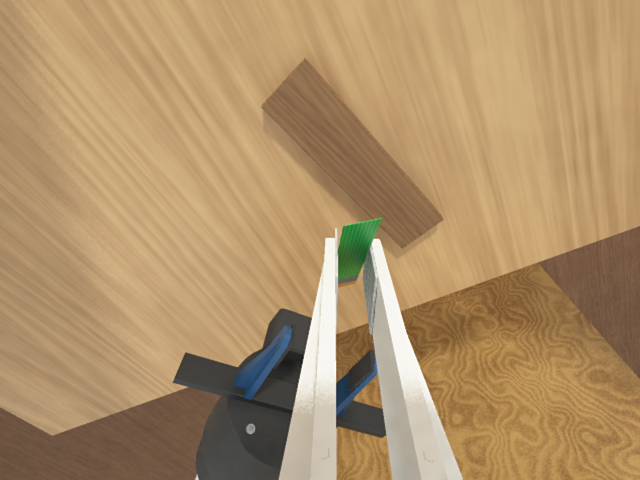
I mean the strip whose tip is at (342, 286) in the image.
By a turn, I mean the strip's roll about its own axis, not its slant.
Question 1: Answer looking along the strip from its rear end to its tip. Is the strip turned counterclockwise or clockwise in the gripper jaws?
counterclockwise
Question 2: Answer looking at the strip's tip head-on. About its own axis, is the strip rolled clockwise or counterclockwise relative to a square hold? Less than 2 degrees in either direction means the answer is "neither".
clockwise
